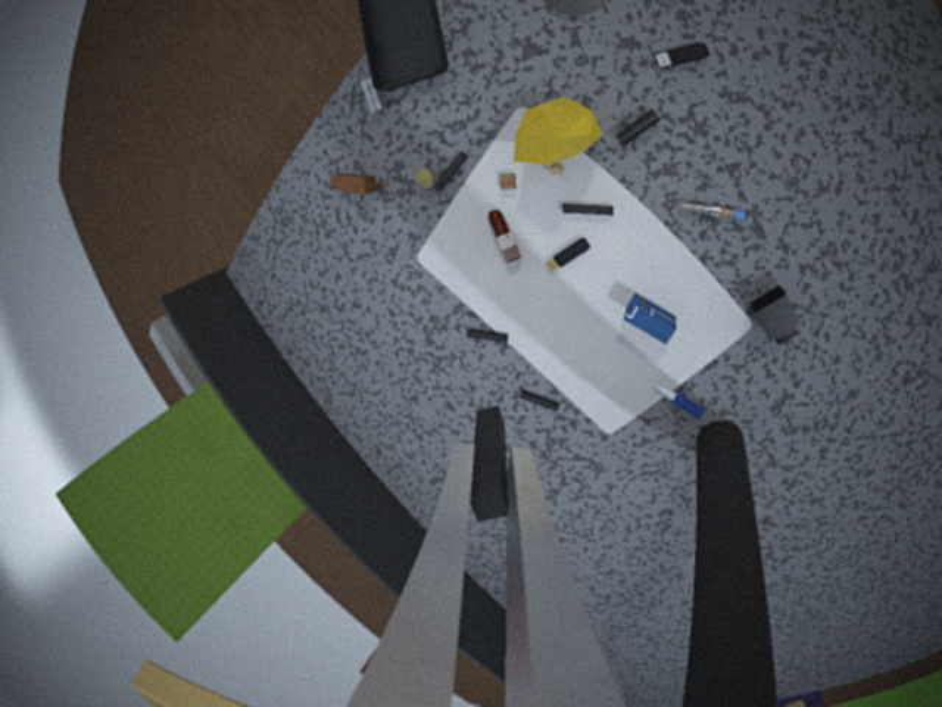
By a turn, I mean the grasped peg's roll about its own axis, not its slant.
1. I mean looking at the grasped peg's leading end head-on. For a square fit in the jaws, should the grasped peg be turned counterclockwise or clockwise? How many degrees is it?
Counterclockwise, 23 degrees
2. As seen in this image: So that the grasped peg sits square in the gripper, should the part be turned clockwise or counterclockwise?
Clockwise
